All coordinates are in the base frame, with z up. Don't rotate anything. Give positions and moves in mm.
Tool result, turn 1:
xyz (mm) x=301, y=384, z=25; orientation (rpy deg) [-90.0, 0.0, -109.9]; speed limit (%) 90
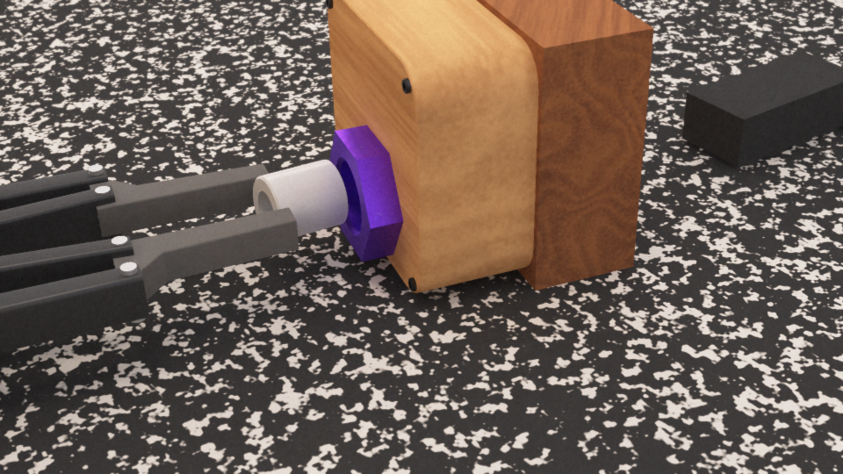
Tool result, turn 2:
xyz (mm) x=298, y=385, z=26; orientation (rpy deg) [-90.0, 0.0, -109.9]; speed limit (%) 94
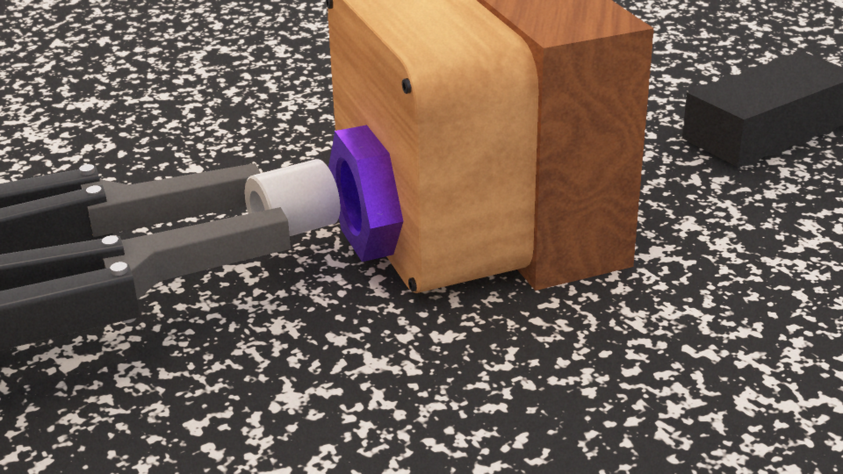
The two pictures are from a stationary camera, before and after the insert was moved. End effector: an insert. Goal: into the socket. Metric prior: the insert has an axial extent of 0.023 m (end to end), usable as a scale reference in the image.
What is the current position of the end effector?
x=298, y=385, z=26
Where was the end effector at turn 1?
x=301, y=384, z=25
